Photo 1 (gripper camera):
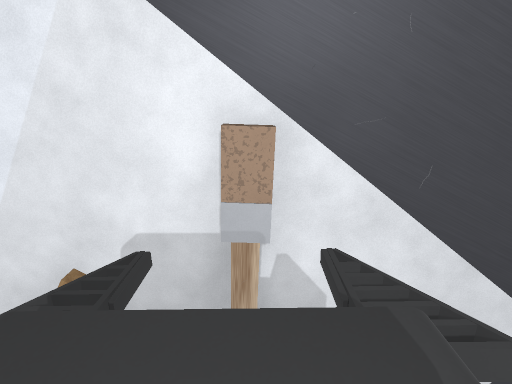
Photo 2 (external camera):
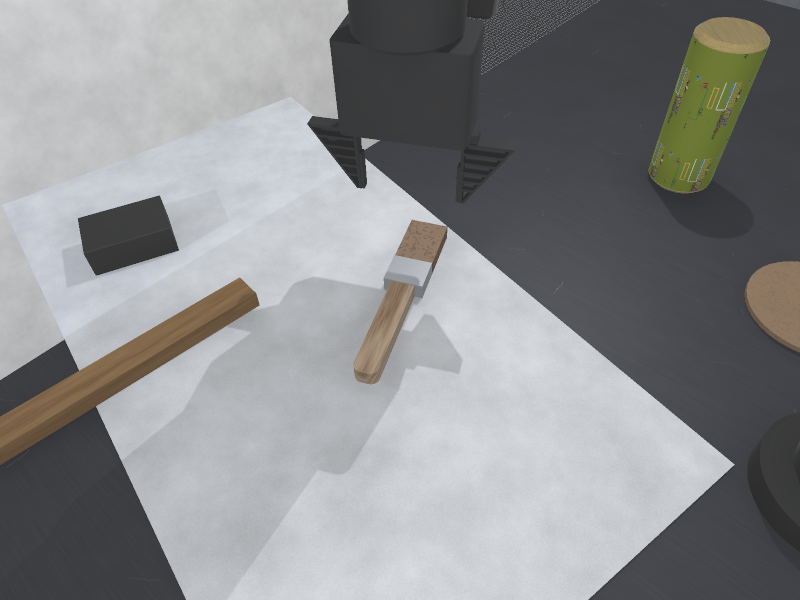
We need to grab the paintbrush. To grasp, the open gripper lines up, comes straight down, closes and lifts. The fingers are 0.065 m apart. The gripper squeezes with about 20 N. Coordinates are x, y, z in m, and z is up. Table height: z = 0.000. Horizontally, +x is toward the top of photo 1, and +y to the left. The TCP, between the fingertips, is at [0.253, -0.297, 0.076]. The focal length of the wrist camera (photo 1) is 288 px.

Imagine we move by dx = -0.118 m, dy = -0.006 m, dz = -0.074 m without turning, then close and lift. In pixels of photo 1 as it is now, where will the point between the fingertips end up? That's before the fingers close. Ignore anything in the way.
[254, 344]

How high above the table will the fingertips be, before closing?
0.002 m

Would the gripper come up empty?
Yes
